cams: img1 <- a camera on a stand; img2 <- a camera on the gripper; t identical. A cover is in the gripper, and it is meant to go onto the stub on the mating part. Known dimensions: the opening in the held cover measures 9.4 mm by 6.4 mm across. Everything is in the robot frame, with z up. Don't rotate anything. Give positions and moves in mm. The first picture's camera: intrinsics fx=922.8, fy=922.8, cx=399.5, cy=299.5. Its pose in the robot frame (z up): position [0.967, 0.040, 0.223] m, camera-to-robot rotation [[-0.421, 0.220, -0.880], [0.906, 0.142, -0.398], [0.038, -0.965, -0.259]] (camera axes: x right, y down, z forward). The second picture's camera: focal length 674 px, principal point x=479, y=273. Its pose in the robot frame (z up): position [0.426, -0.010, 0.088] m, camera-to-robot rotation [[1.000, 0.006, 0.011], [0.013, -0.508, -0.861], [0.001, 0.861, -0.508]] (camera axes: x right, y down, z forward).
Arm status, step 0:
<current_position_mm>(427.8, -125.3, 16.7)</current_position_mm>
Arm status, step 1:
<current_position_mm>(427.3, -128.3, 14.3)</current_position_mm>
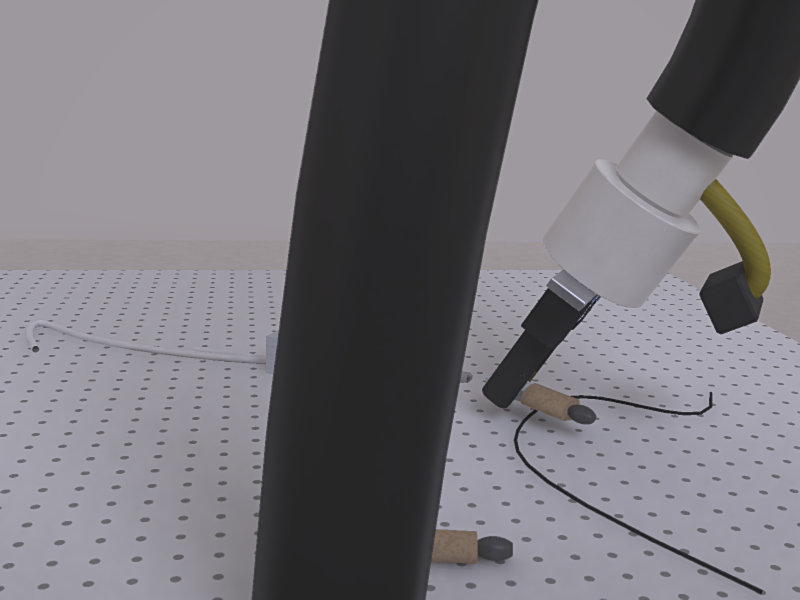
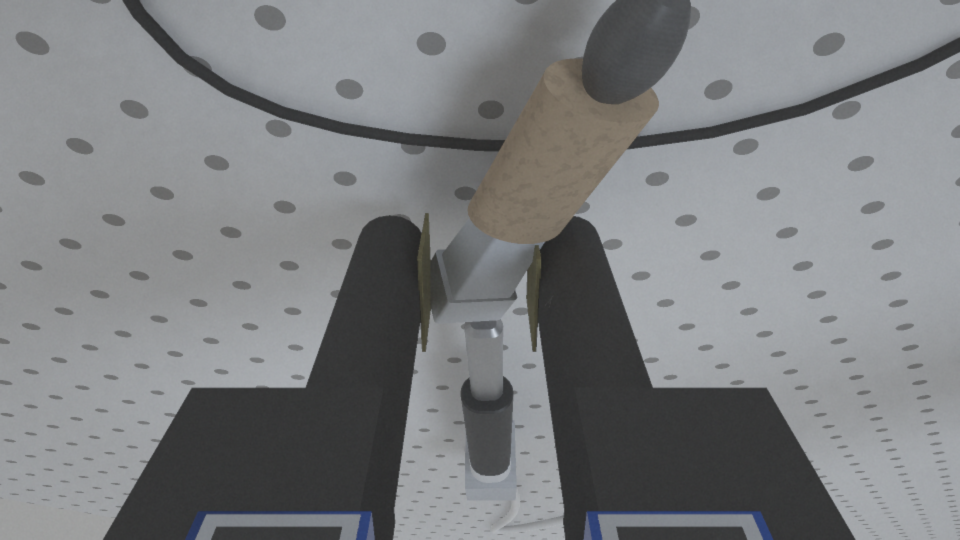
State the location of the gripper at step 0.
(427.8, -125.3, 16.7)
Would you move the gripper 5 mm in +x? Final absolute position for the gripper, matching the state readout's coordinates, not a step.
(432.3, -128.3, 14.3)
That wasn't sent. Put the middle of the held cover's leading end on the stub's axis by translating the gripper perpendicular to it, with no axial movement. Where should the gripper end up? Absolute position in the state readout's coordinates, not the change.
(431.7, -128.1, 14.0)
